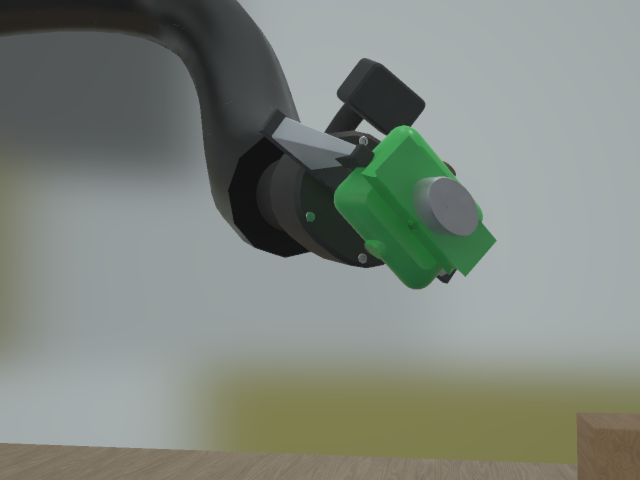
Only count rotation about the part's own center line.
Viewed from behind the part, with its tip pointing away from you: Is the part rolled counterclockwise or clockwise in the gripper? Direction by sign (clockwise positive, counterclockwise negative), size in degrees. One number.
-10
